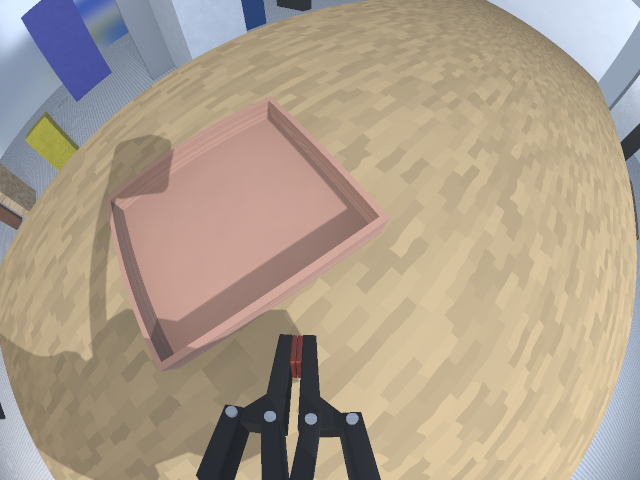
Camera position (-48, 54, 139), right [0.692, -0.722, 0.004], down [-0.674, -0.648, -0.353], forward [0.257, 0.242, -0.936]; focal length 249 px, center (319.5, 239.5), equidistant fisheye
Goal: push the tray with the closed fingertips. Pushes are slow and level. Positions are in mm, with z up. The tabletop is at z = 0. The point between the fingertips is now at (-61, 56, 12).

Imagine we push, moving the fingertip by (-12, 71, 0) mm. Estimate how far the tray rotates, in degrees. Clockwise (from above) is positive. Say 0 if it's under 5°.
21

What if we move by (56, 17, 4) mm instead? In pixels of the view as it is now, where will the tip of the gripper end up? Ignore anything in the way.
(350, 242)

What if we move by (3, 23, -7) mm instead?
(272, 308)

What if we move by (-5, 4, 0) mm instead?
(285, 346)
